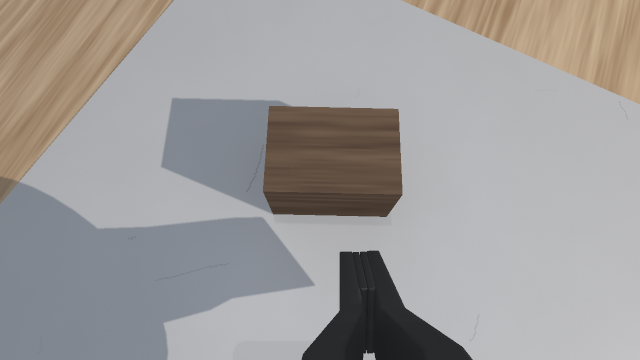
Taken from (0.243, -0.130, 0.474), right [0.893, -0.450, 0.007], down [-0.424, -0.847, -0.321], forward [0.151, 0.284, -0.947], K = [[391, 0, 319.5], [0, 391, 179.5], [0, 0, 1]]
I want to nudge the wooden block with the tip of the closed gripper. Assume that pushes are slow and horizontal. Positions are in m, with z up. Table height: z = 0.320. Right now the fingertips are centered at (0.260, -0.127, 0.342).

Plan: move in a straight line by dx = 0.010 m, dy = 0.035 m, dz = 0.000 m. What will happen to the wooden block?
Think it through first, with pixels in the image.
The push goes from (358, 281) to (336, 179).
In the image, it goes mostly up.
The center of mass is at (331, 165). Projected to the push's height, it's at (332, 159).
The push's line passes through the center of mass.
Pushing up, through the center of mass, slides it with almost no turn.
Answer: It slides along with almost no turn.
